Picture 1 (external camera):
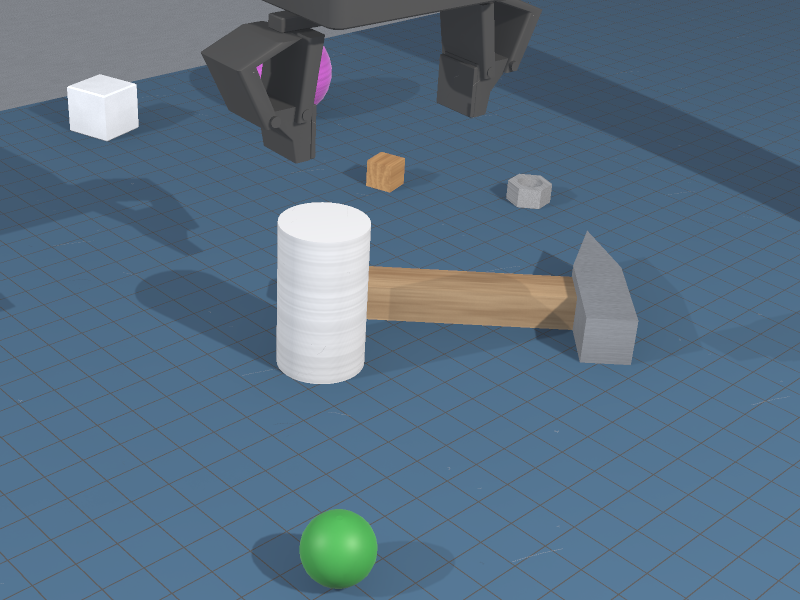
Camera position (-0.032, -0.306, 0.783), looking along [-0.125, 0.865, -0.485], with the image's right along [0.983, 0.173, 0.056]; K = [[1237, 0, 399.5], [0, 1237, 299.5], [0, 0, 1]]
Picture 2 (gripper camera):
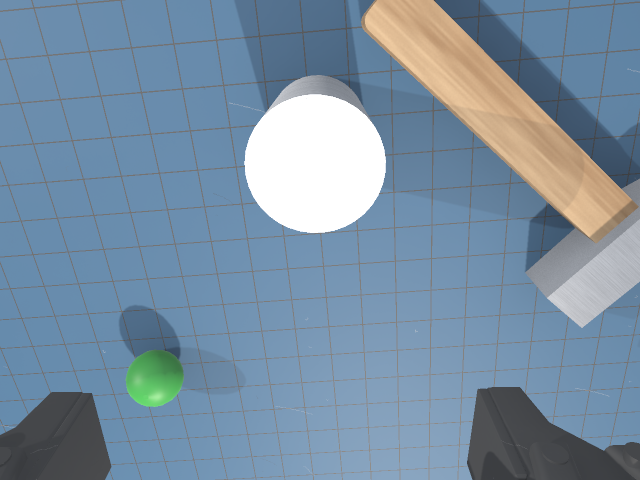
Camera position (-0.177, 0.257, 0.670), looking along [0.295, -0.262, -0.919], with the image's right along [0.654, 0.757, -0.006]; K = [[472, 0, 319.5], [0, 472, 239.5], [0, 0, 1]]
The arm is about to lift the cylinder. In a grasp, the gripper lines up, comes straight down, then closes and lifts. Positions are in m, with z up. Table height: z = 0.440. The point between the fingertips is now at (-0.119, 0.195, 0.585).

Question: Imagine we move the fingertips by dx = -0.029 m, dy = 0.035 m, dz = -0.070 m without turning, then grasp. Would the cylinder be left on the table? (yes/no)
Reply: no
